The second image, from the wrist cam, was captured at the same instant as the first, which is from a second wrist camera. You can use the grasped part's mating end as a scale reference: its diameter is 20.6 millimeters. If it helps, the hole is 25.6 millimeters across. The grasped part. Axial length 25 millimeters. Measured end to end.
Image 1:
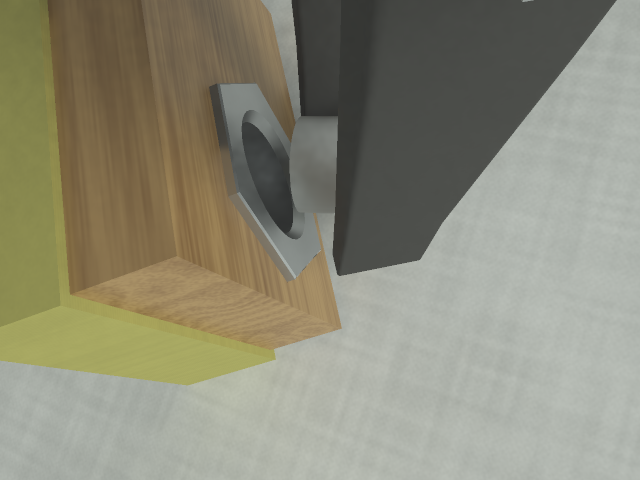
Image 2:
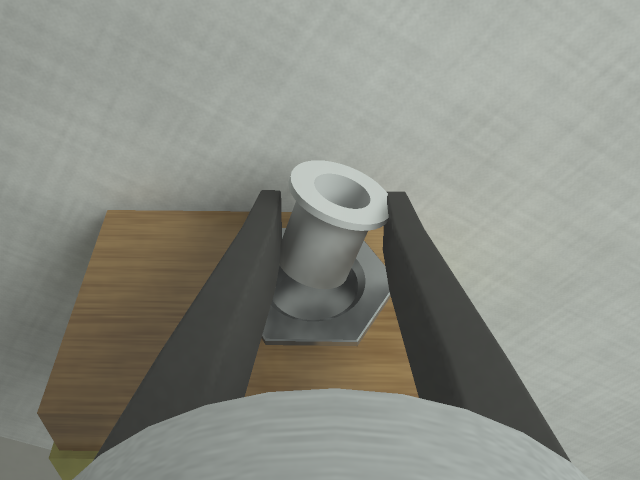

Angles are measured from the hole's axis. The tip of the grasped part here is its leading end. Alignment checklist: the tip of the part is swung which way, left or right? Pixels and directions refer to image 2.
left

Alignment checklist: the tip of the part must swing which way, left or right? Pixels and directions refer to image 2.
right

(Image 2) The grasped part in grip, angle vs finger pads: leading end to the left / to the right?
Left

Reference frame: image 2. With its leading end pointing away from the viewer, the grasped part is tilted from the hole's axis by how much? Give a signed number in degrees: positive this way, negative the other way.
-10

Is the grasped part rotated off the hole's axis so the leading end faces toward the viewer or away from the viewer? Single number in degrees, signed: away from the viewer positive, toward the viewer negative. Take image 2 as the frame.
-10

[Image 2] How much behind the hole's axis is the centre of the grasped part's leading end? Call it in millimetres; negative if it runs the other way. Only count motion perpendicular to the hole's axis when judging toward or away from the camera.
0.4
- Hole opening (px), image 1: (275, 174)
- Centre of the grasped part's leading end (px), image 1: (302, 164)
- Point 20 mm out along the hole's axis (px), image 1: (360, 142)
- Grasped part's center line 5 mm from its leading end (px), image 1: (324, 165)
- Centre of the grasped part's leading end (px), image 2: (312, 263)
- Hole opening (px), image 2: (313, 279)
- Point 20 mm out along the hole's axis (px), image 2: (312, 230)
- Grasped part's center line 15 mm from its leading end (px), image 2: (329, 221)
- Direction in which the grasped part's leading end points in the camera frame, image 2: [-0.31, 0.77, 0.55]
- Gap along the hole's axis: 6.3 mm
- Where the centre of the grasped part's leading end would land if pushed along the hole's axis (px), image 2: (312, 278)
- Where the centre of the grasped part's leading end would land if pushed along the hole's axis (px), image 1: (276, 174)
